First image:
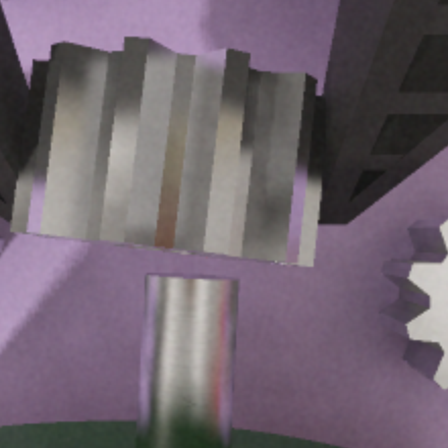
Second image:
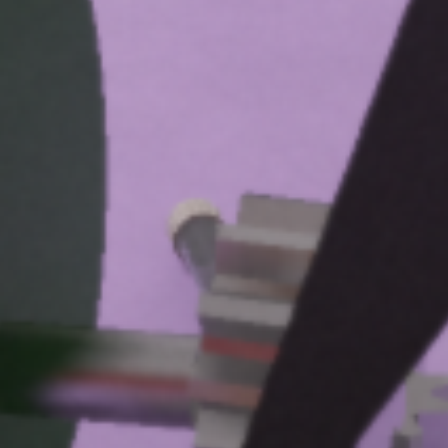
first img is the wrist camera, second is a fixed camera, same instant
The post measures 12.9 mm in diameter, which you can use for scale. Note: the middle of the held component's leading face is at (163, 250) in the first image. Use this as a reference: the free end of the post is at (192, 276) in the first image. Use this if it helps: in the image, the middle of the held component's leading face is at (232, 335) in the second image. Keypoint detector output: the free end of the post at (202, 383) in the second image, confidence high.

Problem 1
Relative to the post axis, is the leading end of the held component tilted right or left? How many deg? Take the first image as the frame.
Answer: left, 4°
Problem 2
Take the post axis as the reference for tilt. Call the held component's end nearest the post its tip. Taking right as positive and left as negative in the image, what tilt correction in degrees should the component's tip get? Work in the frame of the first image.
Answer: 4°
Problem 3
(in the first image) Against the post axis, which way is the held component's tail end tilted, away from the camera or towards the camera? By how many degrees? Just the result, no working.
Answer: away, 2°
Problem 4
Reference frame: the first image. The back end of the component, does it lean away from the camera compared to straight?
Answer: Yes
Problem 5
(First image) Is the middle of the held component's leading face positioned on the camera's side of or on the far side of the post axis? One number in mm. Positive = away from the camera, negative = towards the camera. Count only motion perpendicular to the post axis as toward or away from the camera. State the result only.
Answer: -5.4
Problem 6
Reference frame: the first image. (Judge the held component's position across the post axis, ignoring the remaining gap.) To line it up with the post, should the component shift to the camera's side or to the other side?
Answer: the other side
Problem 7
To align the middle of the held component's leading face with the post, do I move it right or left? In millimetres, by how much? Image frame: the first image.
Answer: right, 4.0 mm
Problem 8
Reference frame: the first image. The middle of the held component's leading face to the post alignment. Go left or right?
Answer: right
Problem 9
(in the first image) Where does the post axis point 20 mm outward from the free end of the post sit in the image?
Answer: (200, 129)
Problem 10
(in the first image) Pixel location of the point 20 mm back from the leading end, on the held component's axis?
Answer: (181, 97)
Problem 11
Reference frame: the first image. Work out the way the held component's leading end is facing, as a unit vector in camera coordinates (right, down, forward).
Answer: [-0.11, 0.99, -0.06]
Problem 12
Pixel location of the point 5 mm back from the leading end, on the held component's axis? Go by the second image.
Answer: (268, 340)
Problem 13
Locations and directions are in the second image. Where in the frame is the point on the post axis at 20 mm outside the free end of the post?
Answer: (349, 394)
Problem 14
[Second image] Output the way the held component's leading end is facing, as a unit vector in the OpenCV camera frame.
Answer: [-0.95, -0.16, 0.28]
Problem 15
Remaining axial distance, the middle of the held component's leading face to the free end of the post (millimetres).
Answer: 3.4 mm
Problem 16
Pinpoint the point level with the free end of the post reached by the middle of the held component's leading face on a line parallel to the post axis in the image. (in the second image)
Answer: (208, 333)
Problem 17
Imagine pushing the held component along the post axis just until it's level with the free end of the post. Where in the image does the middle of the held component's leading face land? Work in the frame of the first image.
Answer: (161, 276)
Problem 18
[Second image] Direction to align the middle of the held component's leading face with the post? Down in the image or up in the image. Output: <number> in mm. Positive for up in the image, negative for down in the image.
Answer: -6.7
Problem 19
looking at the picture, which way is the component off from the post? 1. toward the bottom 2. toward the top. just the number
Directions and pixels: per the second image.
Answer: 2
